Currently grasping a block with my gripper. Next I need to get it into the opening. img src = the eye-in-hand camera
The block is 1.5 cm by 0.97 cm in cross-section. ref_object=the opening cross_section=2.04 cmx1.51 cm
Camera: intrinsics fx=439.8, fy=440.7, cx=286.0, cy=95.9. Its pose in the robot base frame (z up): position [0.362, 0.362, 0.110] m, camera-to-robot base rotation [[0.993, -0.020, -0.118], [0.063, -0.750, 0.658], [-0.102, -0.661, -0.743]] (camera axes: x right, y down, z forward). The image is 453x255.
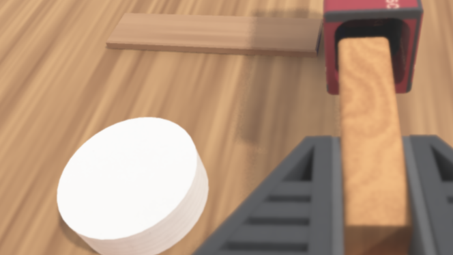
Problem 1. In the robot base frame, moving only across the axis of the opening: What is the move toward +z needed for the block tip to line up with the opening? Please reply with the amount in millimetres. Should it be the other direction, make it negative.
0
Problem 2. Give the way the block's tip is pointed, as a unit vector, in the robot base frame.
[0.00, 1.00, 0.00]
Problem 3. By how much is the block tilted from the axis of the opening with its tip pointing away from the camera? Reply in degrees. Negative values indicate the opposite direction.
0
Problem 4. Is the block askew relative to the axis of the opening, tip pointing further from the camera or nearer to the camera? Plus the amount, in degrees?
0°
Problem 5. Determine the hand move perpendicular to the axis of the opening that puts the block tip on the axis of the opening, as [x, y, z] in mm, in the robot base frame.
[1.8, 0.0, 0.2]
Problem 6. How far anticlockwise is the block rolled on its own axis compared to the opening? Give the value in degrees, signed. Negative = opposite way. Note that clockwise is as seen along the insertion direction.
0
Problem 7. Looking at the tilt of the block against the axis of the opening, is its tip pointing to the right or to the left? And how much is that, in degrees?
0°
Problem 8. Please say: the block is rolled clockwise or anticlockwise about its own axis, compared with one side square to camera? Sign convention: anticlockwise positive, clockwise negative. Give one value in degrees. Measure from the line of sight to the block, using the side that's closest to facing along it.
-4
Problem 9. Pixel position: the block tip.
(362,65)
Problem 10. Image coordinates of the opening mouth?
(370,56)
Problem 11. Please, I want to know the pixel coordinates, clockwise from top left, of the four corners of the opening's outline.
(333,20), (412,16), (402,88), (335,90)
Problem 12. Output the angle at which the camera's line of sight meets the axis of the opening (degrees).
44°
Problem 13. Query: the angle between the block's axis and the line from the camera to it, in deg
45°
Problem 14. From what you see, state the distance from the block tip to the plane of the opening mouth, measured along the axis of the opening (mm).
2 mm
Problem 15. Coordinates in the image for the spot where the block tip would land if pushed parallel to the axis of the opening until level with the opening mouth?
(361,57)
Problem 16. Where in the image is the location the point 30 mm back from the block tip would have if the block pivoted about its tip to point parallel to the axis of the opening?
(371,194)
